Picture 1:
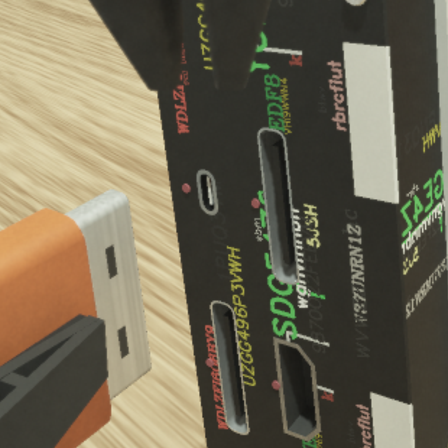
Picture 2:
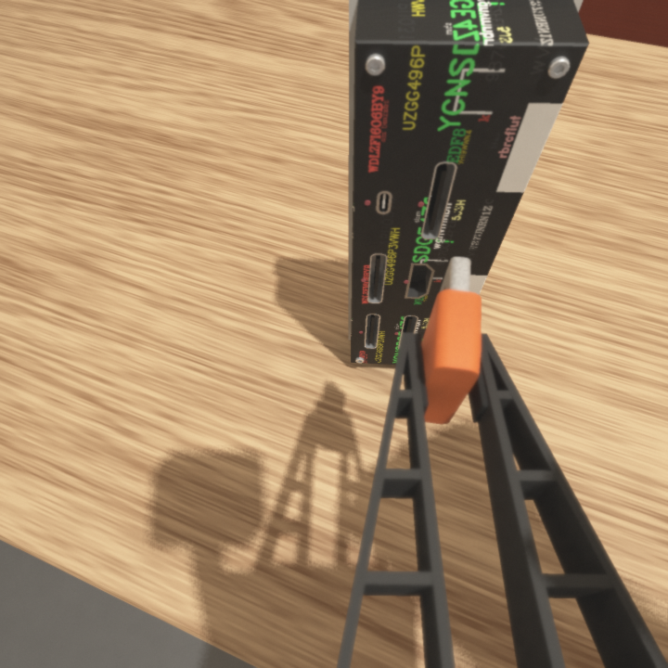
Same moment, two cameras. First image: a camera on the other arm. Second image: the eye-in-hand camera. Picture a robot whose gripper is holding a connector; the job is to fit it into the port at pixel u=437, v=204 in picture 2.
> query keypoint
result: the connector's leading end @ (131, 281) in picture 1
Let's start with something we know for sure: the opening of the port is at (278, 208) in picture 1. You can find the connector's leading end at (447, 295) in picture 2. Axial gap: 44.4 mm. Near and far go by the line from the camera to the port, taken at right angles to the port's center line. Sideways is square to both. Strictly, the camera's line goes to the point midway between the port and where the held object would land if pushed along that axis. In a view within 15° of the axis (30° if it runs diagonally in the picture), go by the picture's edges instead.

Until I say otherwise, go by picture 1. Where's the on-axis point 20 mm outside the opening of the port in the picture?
(223, 254)
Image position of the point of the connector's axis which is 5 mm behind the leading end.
(108, 296)
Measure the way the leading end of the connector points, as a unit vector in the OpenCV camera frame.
[0.61, -0.27, 0.74]
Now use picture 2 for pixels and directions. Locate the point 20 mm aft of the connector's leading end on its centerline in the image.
(444, 355)
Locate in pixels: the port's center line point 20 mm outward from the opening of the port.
(440, 248)
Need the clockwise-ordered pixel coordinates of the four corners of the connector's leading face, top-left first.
(451, 255), (472, 257), (444, 326), (428, 324)
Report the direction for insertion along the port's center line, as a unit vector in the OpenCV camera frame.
[0.06, -0.87, 0.49]
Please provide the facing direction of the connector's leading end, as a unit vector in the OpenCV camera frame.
[0.16, -0.86, 0.48]
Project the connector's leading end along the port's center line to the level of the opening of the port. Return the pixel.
(440, 186)
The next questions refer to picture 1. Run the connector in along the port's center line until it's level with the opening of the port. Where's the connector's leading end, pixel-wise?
(273, 171)
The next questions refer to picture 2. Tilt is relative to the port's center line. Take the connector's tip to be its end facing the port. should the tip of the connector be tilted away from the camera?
no
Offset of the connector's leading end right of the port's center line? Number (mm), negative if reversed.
+1.4
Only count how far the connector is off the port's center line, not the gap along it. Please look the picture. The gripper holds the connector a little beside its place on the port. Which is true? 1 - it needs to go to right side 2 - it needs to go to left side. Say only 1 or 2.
2
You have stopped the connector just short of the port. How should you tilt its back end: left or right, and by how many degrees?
Right, 5.6°
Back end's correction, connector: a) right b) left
a
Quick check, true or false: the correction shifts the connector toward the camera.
False
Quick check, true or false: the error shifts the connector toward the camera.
True
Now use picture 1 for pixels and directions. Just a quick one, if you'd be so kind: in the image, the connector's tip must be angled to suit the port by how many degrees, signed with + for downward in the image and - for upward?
-4.0°
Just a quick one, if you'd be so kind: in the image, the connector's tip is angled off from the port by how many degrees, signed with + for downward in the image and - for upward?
+4.0°
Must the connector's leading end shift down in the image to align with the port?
Yes
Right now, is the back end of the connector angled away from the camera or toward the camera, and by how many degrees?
Away from the camera, 4.2 degrees
